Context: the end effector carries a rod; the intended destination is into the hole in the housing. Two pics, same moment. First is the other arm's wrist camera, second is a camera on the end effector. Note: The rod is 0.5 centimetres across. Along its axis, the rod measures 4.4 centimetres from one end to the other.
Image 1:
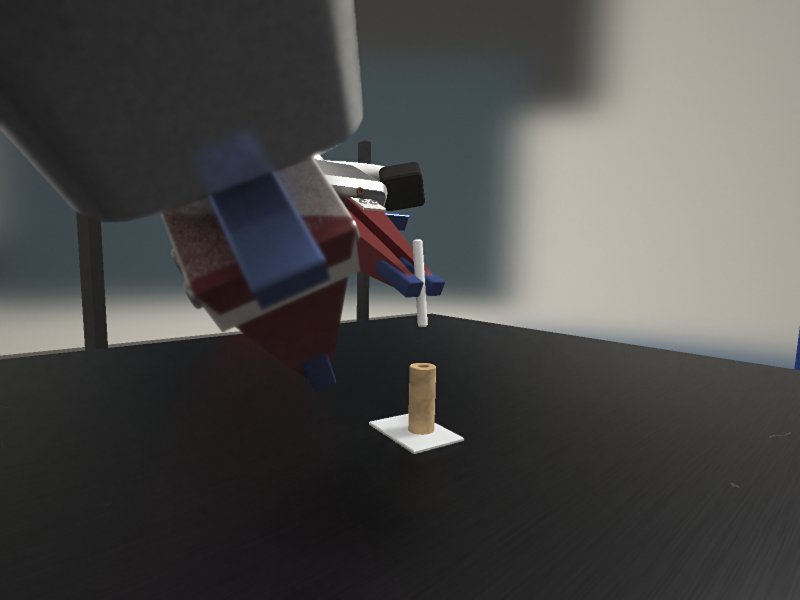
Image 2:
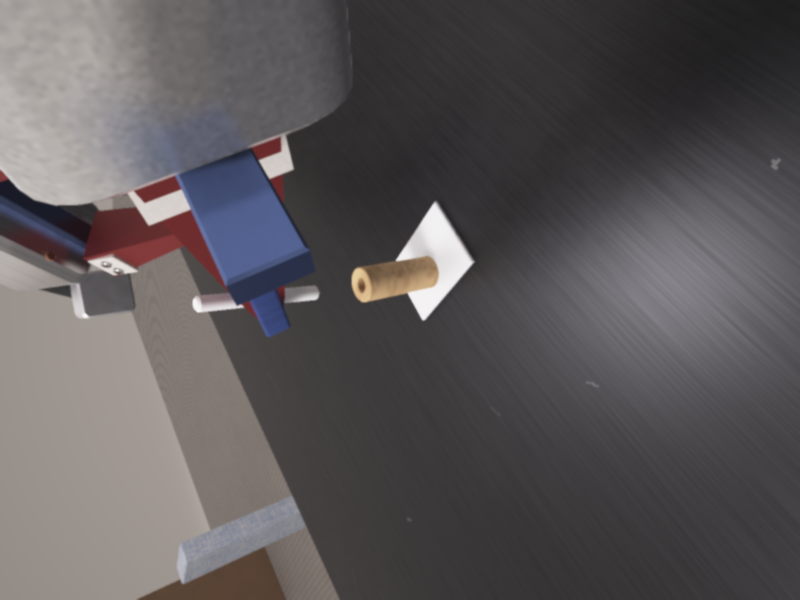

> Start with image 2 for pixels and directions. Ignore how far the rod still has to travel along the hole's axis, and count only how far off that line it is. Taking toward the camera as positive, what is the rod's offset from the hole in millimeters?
2 mm
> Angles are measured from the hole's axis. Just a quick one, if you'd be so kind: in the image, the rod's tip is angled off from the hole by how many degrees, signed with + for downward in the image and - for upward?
+4°
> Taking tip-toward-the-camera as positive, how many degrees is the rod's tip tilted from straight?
-8 degrees
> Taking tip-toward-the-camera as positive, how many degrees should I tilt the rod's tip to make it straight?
8 degrees
